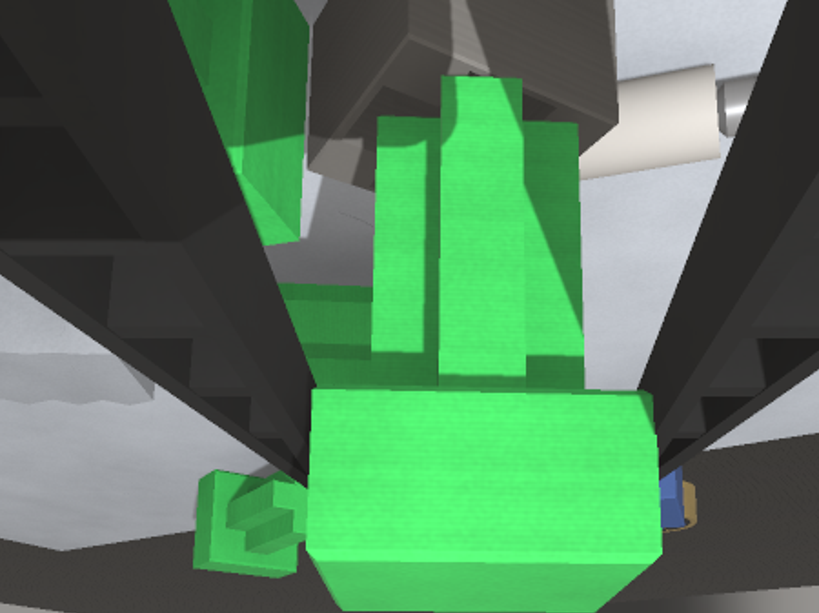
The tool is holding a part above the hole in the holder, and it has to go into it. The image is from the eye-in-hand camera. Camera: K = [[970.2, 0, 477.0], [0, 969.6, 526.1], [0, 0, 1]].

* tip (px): x=476, y=139
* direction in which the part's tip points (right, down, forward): [0.00, -0.97, 0.23]
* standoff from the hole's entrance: 2.9 mm
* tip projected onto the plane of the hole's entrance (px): x=476, y=121
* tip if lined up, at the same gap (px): x=456, y=167
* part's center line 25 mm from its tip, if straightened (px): x=476, y=304
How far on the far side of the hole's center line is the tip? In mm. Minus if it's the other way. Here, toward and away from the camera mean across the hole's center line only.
-6.5
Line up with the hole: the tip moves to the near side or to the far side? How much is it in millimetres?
6.5 mm to the far side
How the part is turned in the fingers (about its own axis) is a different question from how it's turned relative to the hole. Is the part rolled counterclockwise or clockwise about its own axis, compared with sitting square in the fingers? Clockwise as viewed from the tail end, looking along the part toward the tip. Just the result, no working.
clockwise
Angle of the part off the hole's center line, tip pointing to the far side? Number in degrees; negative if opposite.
0
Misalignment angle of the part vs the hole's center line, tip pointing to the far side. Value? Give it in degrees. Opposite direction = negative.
0
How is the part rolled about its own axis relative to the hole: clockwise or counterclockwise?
counterclockwise
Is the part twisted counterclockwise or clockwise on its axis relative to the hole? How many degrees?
28 deg counterclockwise
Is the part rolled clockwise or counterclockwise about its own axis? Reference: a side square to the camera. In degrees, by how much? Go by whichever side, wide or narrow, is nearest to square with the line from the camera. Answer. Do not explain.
3 deg clockwise
